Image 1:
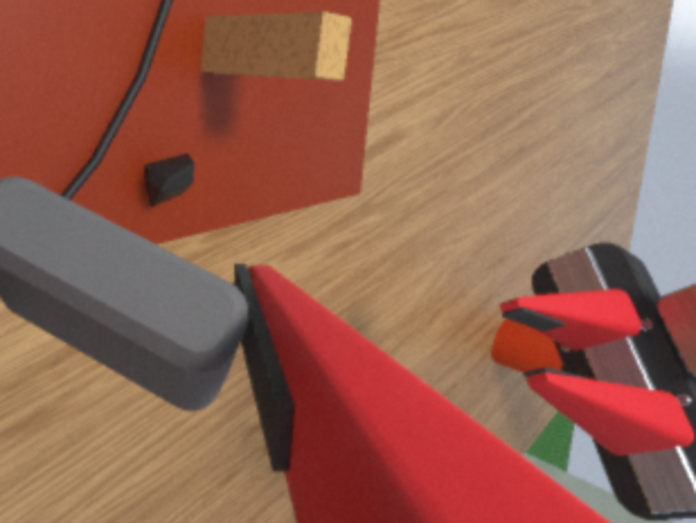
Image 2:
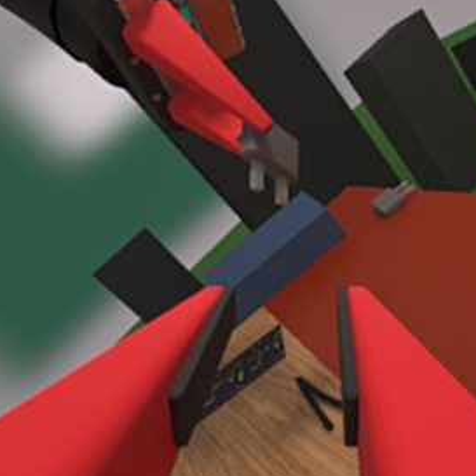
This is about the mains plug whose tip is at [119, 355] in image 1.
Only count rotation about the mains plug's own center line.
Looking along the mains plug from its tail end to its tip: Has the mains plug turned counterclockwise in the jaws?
no
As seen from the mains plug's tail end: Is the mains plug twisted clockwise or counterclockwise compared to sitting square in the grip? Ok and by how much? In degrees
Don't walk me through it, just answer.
29° clockwise
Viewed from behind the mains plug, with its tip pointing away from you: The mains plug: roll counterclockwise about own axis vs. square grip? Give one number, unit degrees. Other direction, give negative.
-29
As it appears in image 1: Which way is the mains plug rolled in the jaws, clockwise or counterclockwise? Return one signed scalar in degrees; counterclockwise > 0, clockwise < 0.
-29
